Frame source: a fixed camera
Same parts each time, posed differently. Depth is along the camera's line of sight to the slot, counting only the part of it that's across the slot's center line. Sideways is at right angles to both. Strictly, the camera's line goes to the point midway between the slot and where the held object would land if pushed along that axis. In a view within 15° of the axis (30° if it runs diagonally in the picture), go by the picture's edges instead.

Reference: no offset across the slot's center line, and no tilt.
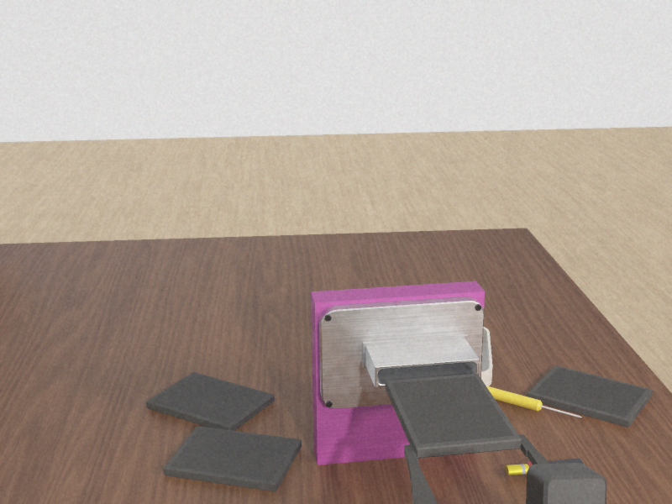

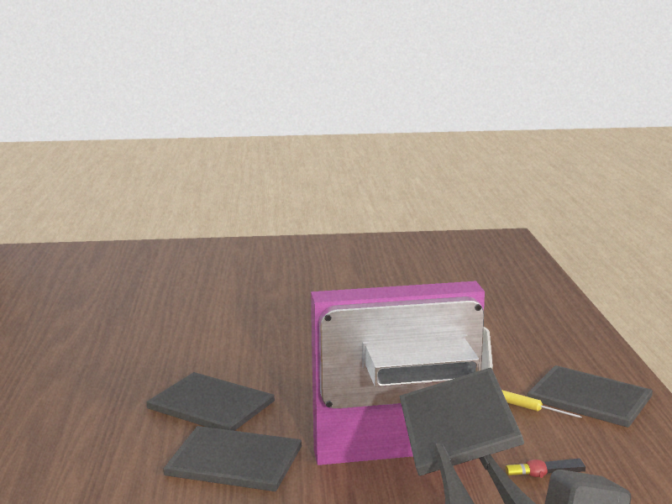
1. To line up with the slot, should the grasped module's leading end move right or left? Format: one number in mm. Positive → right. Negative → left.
-8

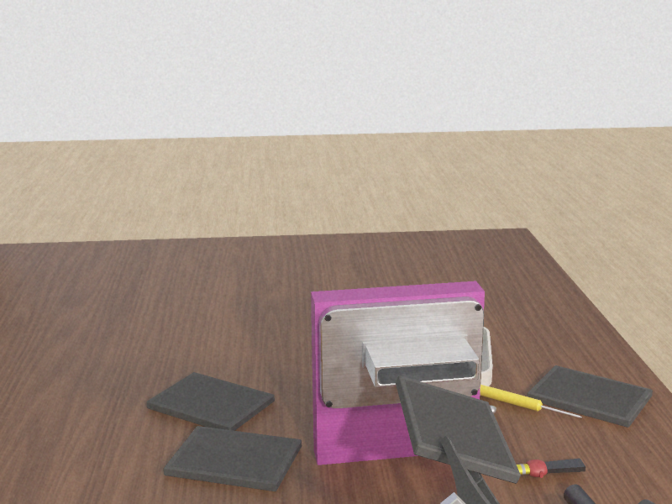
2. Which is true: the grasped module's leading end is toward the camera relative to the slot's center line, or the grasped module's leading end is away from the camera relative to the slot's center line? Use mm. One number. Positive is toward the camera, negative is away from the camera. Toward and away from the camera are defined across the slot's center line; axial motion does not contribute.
-1
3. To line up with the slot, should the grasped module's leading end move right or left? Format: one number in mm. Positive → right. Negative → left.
-2

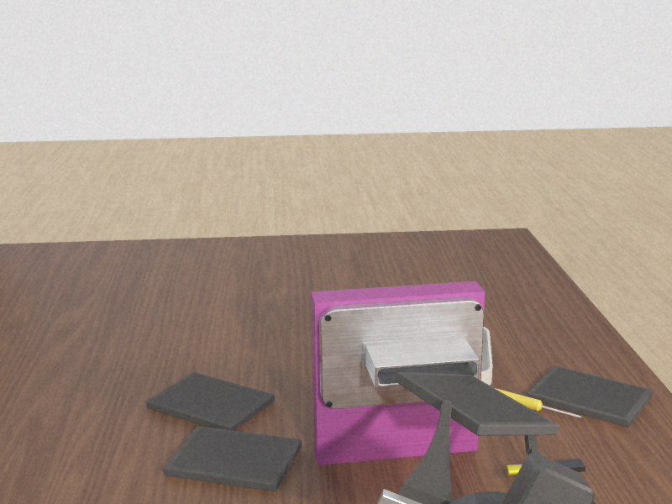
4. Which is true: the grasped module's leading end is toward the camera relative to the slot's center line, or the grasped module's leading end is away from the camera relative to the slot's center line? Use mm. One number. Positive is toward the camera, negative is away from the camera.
1
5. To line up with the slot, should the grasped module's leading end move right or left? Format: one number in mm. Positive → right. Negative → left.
-2

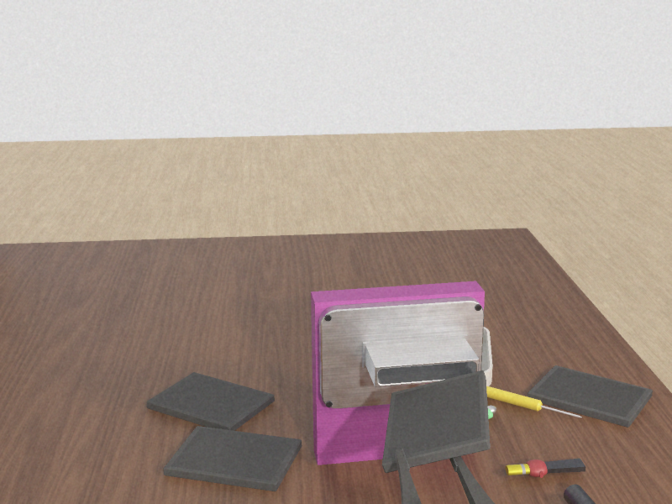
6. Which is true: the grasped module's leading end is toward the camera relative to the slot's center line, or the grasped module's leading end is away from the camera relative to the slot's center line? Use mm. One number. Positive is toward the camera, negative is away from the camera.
-3
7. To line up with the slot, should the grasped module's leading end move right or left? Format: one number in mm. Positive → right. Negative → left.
-3

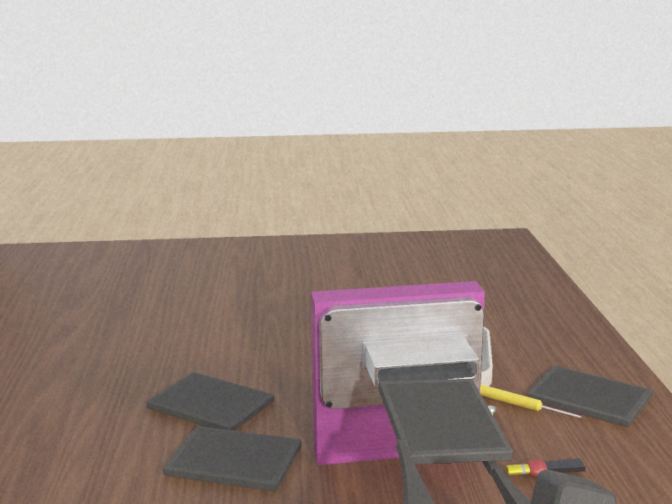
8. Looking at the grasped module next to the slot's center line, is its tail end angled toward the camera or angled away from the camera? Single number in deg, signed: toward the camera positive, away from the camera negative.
-2
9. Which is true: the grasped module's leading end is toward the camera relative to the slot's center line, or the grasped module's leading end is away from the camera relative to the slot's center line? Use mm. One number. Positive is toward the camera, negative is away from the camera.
3
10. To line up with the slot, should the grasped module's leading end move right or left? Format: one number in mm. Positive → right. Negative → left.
5

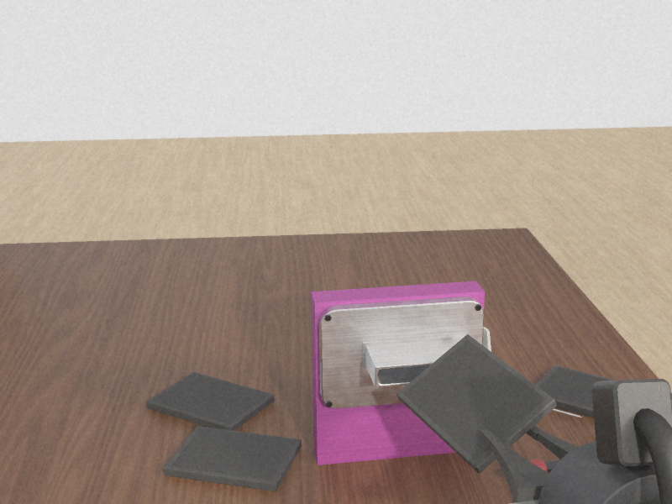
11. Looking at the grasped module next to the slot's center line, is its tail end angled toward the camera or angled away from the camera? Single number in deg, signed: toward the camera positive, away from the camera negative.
-16
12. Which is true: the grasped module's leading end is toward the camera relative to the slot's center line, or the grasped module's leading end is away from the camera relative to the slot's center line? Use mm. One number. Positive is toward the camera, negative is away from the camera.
8
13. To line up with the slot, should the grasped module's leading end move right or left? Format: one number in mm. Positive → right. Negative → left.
-6

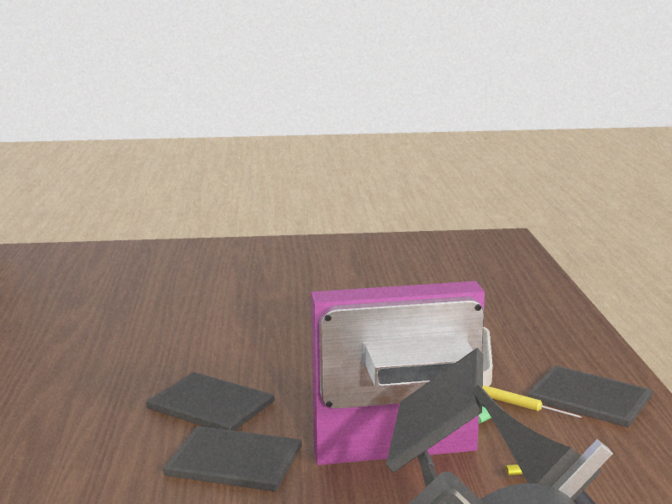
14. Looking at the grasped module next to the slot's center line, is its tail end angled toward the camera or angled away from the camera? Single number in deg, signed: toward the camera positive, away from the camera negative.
12
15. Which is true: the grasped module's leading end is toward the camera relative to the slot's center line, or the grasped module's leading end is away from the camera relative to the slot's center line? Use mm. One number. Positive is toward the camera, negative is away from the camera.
11
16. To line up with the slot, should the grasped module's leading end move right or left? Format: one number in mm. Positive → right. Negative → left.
-7
